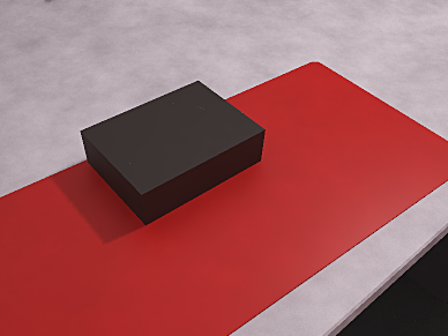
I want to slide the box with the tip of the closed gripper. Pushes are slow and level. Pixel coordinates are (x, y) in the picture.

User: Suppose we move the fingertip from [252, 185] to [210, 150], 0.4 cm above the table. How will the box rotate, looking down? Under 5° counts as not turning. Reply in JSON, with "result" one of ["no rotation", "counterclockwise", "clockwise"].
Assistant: {"result": "counterclockwise"}
